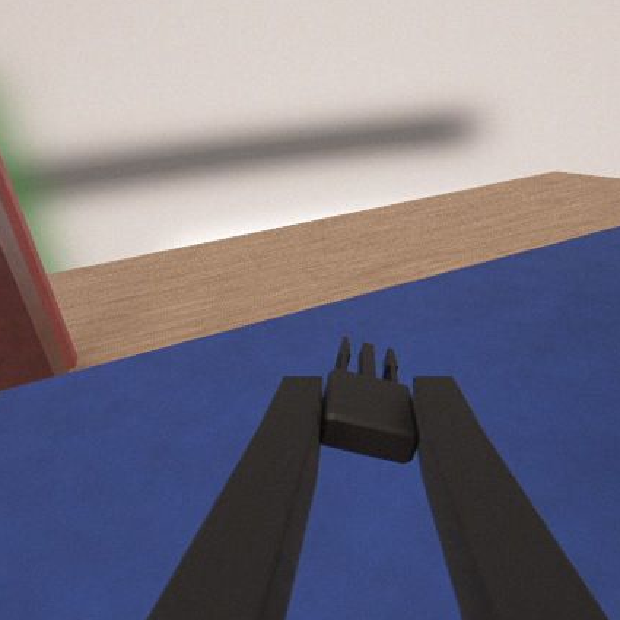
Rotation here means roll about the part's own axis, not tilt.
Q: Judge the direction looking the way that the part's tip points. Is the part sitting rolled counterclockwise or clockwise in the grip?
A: Clockwise

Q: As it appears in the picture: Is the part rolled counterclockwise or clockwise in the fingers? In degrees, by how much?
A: 15° clockwise

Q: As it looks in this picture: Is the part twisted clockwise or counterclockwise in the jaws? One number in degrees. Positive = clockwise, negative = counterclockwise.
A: 15
